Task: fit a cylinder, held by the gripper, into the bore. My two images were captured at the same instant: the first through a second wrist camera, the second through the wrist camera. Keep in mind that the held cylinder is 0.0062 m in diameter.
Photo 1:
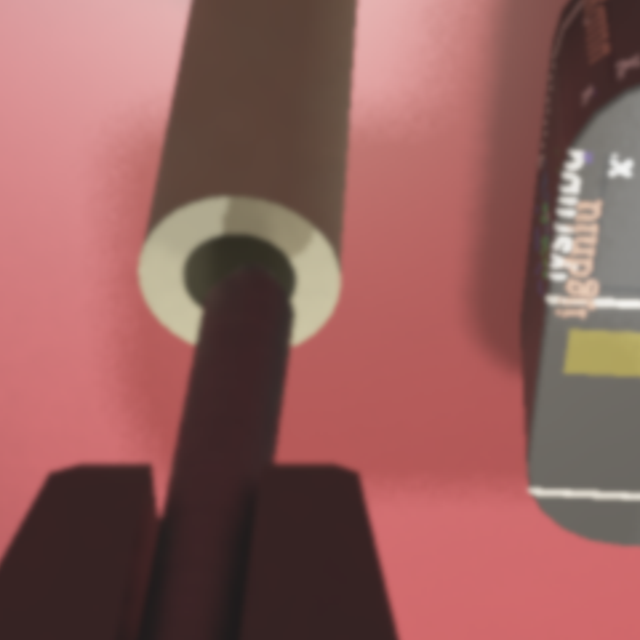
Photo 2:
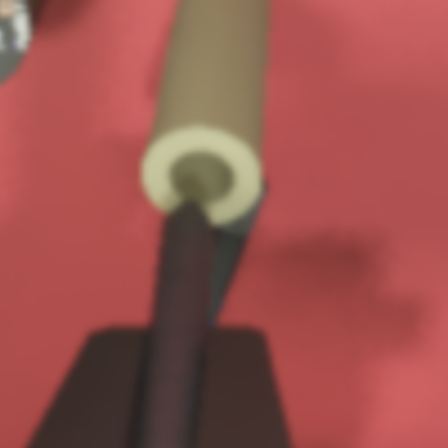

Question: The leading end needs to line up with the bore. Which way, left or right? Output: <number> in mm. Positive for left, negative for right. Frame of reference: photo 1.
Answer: 1.0
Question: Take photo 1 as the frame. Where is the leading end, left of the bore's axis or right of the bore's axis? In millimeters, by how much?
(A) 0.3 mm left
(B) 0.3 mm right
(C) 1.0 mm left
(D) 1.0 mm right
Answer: D
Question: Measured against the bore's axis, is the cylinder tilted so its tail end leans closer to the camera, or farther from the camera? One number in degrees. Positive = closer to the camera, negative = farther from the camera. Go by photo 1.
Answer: 1
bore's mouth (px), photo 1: (239, 278)
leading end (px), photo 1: (254, 278)
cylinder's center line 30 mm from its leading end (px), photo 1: (200, 603)
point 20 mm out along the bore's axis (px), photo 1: (213, 478)
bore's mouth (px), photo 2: (201, 177)
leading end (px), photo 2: (189, 207)
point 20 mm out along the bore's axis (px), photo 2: (187, 289)
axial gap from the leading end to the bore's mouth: 2.9 mm
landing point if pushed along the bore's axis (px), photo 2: (191, 193)
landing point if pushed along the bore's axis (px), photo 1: (257, 253)
